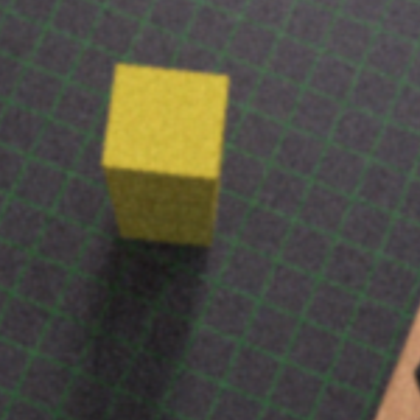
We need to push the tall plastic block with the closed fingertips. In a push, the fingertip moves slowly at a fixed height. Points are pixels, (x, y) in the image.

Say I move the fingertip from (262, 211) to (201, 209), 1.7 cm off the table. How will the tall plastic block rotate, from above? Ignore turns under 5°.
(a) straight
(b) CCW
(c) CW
c
